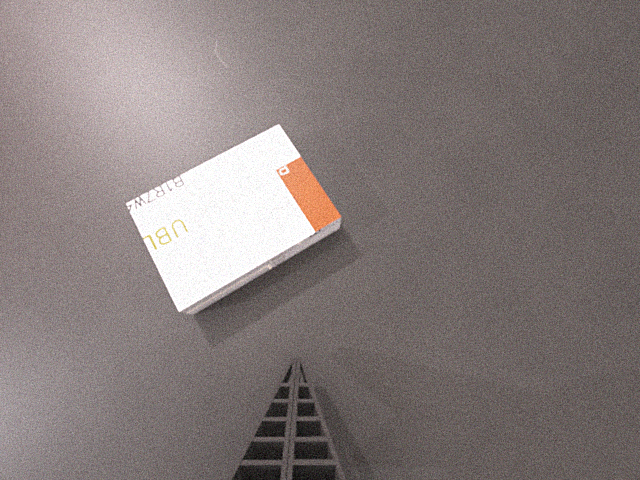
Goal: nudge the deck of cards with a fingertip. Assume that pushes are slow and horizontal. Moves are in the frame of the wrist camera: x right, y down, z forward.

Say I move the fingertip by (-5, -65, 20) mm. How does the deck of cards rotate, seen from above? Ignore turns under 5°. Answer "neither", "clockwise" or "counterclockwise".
counterclockwise
